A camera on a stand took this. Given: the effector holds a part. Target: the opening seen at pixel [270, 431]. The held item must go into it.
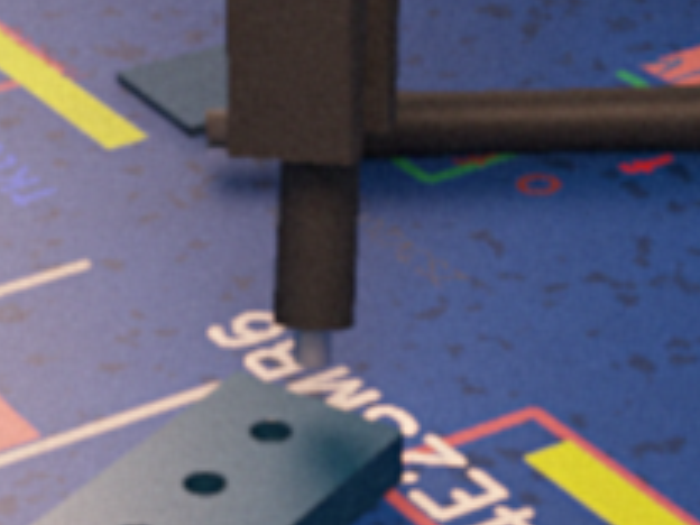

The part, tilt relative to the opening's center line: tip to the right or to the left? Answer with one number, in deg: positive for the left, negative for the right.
2
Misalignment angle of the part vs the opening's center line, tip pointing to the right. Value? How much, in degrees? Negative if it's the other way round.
-2
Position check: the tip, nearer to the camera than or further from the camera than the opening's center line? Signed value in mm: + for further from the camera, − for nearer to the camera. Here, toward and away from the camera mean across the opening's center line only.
6.5
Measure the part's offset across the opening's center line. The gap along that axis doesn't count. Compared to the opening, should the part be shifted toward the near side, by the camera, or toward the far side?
Toward the near side, 6.5 mm.
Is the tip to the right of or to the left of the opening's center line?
Right
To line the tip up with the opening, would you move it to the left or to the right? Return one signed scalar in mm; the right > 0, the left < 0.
-5.0
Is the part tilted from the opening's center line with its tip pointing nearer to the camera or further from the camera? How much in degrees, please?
Nearer, 20 degrees
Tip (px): (311, 364)
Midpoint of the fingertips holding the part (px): (314, 139)
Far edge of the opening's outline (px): (270, 419)
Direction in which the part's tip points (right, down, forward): [-0.01, 0.98, 0.19]
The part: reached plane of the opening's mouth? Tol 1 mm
No
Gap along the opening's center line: 5.9 mm
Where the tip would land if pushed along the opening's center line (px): (310, 403)
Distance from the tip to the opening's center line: 8.2 mm
